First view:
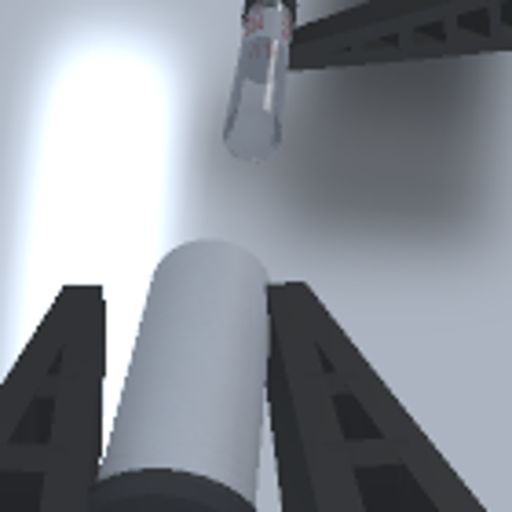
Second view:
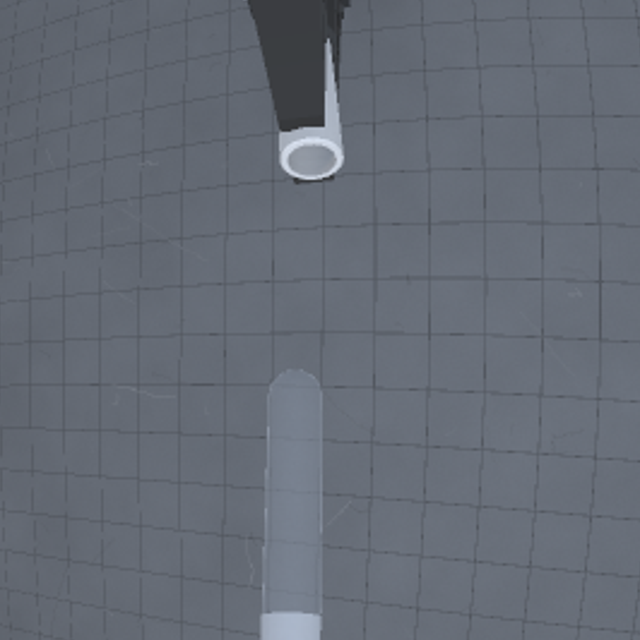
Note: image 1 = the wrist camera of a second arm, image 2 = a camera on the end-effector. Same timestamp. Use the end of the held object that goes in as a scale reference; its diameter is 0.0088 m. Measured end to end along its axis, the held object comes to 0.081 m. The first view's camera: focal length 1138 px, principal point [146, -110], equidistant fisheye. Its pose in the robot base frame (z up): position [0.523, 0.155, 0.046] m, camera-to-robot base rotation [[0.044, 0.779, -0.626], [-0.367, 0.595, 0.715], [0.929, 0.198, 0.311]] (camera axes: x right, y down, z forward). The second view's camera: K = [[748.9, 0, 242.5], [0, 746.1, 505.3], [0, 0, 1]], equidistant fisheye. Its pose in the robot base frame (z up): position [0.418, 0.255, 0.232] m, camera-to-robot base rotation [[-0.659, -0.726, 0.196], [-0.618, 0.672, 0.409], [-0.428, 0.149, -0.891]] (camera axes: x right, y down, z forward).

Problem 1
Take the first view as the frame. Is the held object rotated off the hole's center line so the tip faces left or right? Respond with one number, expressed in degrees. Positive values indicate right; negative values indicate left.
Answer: -1
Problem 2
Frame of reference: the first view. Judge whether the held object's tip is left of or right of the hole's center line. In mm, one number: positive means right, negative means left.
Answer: 2
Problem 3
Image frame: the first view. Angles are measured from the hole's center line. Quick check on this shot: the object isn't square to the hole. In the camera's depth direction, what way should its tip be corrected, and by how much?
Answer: Away from the camera, 2°
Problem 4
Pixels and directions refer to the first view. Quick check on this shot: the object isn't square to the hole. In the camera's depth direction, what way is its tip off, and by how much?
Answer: Toward the camera, 2°
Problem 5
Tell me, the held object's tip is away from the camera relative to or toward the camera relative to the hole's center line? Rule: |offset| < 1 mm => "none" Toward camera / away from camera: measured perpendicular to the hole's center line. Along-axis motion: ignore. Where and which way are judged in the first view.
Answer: Away
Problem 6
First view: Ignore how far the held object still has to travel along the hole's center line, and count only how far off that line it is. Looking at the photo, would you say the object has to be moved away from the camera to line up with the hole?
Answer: No
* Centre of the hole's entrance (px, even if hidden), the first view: [211, 289]
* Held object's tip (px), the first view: [251, 144]
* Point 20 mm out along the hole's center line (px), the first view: [225, 203]
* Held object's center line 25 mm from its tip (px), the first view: [259, 88]
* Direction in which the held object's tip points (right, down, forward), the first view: [-0.14, 0.15, -0.98]
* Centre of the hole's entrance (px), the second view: [311, 160]
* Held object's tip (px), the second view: [295, 373]
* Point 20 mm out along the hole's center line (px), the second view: [317, 239]
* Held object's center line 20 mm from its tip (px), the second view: [294, 488]
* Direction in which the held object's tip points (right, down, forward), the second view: [0.04, -0.96, 0.28]
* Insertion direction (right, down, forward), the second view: [0.00, -0.96, 0.28]
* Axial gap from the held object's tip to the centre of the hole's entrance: 48 mm
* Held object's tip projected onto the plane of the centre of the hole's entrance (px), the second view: [286, 157]
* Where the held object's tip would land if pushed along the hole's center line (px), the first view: [227, 328]
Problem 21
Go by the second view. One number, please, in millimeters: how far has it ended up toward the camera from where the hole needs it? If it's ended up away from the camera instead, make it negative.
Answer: +1 mm
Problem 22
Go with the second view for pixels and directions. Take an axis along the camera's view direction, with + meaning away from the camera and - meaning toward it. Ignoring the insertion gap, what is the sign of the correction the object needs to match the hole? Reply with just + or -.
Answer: +
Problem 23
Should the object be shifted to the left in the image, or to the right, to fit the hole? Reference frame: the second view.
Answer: It should be shifted to the right.
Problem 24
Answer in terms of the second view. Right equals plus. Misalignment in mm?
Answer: -5 mm
